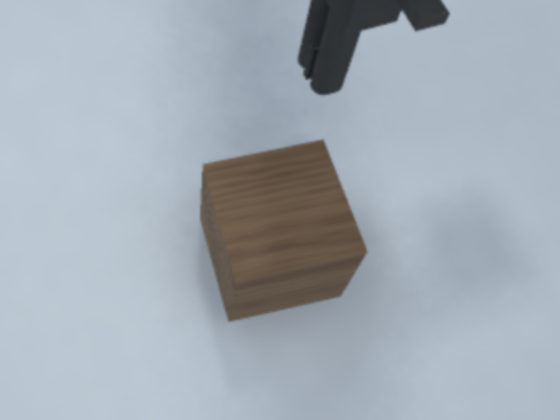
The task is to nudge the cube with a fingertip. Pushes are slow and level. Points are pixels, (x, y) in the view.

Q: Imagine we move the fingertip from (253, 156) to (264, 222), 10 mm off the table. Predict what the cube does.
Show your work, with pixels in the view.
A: In the view, it goes mostly down.
The center of mass is at (274, 233). Projected to the push's height, it's at (270, 248).
The push's line passes through the center of mass.
Pushing down, through the center of mass, slides it with almost no turn.
Answer: It slides along with almost no turn.
